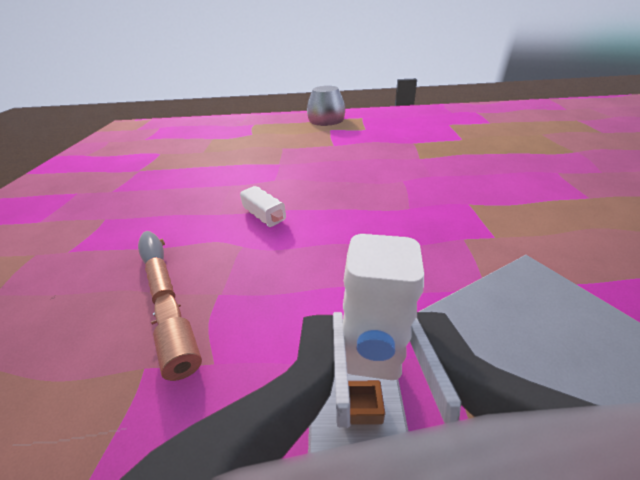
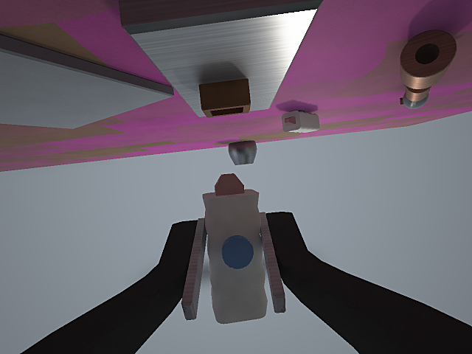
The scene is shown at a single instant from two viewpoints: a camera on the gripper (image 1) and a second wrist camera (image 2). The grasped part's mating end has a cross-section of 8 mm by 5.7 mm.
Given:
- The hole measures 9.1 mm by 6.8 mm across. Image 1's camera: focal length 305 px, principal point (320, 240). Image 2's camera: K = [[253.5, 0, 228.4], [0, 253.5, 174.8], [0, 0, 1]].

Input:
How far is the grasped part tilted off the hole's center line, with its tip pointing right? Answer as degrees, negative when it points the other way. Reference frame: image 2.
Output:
1

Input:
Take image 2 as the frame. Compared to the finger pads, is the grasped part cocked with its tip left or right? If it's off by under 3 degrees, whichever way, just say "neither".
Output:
neither

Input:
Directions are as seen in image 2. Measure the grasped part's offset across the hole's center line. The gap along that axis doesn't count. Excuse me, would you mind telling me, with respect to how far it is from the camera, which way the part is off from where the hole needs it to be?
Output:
Too far from the camera

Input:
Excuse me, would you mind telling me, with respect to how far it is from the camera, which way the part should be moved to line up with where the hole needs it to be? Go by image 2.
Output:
Nearer the camera

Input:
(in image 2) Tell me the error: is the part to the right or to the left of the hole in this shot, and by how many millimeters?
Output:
To the left, 2 millimeters

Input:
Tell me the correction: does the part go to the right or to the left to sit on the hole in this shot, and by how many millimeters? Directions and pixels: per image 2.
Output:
To the right, 2 millimeters

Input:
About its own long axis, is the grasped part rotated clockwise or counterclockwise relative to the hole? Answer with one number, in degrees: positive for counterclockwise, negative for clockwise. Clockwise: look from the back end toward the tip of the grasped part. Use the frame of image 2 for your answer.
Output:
-9

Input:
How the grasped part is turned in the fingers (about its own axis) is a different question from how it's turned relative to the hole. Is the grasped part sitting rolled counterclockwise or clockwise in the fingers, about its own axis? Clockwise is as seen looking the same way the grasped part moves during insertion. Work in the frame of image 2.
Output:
Clockwise
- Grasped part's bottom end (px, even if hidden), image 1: (370, 363)
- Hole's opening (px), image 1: (362, 396)
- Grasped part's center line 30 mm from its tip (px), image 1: (380, 288)
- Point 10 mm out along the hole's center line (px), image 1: (363, 381)
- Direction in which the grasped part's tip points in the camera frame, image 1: [0.03, 0.79, 0.61]
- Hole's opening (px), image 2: (227, 111)
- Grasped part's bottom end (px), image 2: (227, 174)
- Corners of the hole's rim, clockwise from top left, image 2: (209, 110), (243, 106), (243, 112), (212, 116)
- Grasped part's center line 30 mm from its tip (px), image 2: (236, 275)
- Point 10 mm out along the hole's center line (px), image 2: (230, 147)
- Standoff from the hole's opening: 17 mm
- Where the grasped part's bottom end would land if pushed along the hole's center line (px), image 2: (221, 113)
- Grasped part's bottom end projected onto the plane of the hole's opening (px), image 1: (367, 392)

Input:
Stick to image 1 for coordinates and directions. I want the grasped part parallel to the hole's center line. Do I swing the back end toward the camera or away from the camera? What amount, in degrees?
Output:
Toward, 1 degree
